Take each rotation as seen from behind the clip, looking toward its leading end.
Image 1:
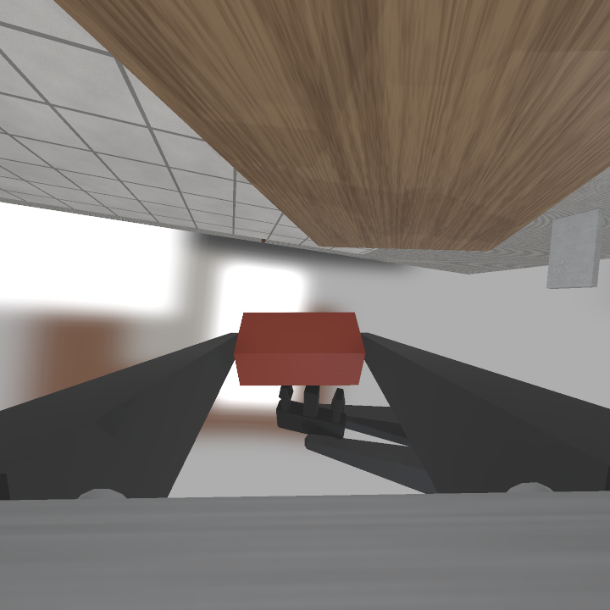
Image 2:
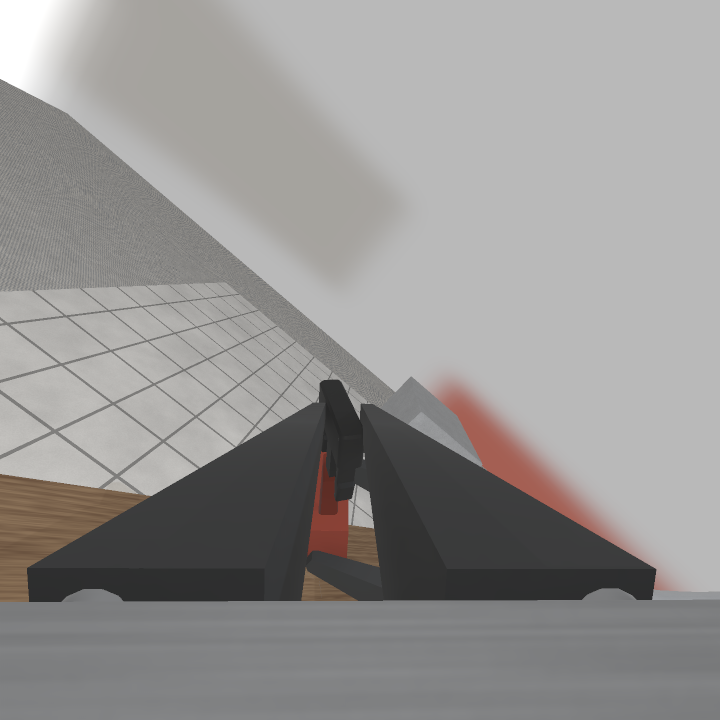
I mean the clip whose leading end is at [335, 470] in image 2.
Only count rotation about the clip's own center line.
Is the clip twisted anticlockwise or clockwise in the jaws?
Anticlockwise
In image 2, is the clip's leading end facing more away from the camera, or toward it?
Away
